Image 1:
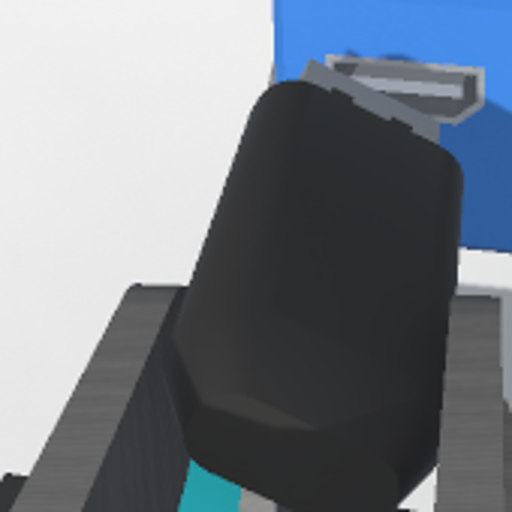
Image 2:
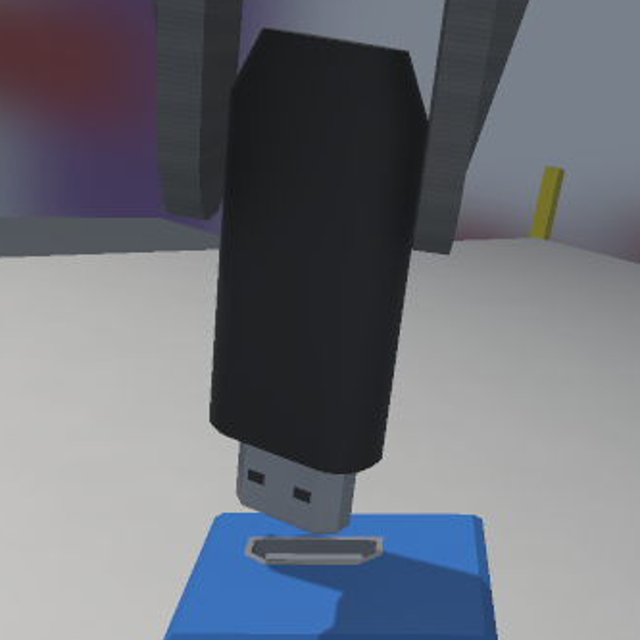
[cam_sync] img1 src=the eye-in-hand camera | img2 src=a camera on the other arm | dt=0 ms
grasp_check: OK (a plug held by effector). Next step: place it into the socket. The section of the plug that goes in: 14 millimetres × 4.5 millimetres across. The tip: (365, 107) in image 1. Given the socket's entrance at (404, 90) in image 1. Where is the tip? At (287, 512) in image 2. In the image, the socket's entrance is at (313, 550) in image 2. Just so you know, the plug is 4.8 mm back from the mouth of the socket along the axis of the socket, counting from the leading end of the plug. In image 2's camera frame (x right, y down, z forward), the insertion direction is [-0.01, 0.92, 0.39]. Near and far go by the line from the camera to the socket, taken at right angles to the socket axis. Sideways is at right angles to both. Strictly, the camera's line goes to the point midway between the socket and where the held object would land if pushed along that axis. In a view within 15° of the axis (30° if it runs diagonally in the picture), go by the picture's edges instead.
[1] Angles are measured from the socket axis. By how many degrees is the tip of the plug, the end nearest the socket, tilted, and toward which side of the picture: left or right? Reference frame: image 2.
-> 8° to the left
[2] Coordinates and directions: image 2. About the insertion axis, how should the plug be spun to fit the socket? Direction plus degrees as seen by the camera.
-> CCW 28°
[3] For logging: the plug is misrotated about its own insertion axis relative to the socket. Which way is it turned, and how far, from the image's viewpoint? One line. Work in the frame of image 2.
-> clockwise 28 degrees
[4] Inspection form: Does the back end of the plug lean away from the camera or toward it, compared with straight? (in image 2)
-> The back end leans 2° toward the camera.
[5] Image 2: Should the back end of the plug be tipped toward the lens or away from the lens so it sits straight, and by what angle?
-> Away from the lens, 2°
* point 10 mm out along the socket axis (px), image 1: (382, 137)
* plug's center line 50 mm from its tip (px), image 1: (292, 461)
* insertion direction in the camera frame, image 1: [0.20, -0.34, 0.92]
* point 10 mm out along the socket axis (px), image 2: (310, 472)
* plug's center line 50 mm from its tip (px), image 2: (334, 42)
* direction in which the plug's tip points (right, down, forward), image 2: [-0.14, 0.91, 0.39]
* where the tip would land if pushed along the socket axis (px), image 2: (289, 549)
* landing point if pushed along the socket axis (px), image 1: (376, 86)
